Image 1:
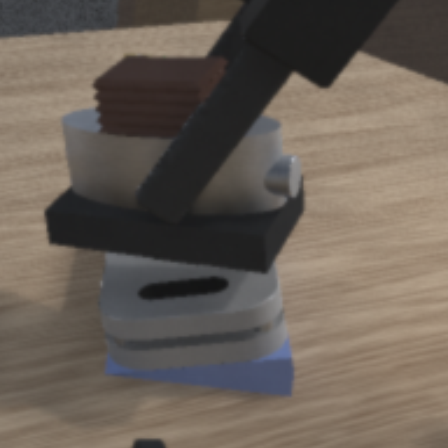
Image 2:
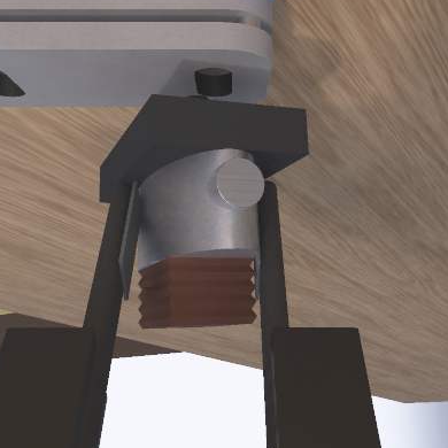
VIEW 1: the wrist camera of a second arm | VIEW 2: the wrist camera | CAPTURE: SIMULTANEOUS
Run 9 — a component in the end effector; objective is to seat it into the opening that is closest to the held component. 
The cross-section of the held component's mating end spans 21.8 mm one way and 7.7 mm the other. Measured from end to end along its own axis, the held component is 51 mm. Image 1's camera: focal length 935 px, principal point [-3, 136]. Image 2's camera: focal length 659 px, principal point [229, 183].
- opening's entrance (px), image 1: [182, 288]
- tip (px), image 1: [178, 256]
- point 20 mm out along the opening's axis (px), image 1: [169, 217]
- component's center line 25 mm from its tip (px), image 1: [169, 168]
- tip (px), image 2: [189, 107]
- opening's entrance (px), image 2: [213, 83]
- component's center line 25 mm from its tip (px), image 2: [191, 209]
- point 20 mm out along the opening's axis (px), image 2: [213, 165]
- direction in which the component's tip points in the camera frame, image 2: [-0.04, -0.97, 0.23]
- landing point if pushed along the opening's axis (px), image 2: [189, 83]
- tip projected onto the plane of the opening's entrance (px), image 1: [182, 277]
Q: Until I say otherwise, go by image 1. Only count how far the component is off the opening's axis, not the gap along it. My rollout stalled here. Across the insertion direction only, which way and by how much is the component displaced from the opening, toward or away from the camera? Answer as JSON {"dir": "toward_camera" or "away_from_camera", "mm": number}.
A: {"dir": "away_from_camera", "mm": 6}
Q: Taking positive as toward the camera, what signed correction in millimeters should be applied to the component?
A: +6 mm
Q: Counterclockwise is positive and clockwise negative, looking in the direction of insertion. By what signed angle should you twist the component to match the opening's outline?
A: +20.9°
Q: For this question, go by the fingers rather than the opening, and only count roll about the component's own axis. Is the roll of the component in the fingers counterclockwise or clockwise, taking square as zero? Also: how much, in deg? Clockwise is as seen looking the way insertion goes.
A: 20.9° clockwise
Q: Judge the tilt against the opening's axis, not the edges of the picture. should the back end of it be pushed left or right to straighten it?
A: left
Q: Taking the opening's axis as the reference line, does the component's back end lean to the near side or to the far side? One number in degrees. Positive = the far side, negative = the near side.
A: -2.4
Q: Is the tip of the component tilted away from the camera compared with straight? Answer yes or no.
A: yes
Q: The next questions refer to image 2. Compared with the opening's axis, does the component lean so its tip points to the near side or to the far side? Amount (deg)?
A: 4.3° to the far side
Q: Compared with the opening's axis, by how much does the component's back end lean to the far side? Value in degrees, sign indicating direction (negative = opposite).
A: -4.3
